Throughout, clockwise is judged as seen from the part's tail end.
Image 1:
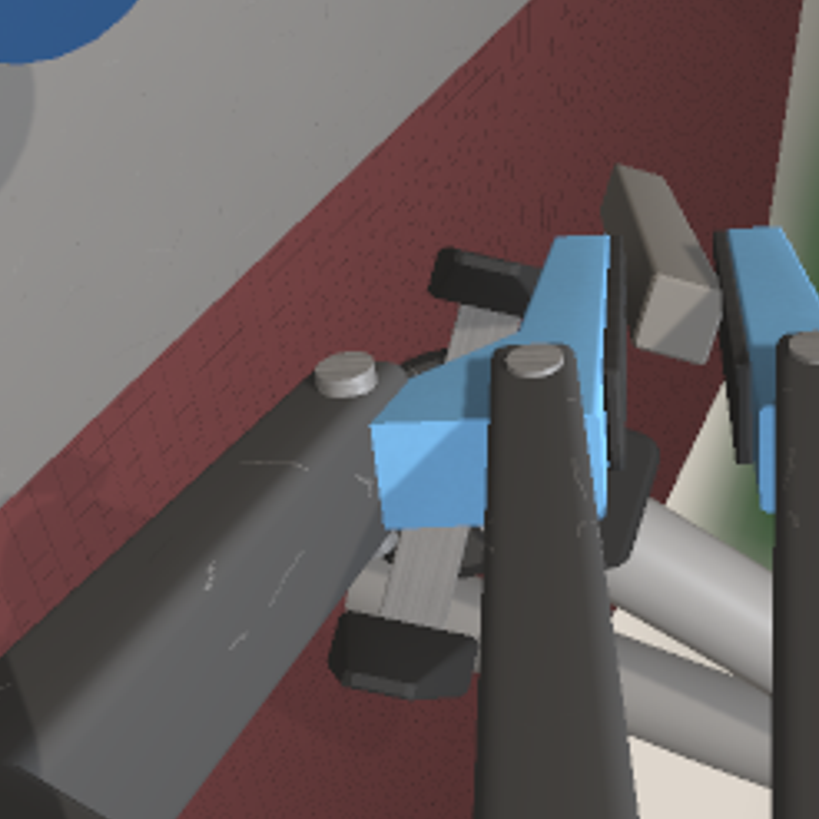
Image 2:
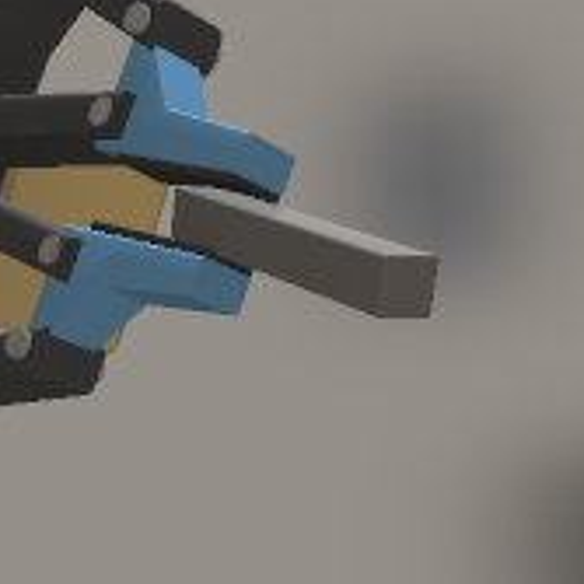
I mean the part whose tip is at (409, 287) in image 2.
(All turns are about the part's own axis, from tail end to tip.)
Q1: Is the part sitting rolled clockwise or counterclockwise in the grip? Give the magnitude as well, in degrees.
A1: clockwise, 20 deg
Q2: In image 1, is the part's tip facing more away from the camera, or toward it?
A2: away
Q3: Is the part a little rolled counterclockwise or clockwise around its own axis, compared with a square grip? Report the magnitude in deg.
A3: clockwise, 20 deg
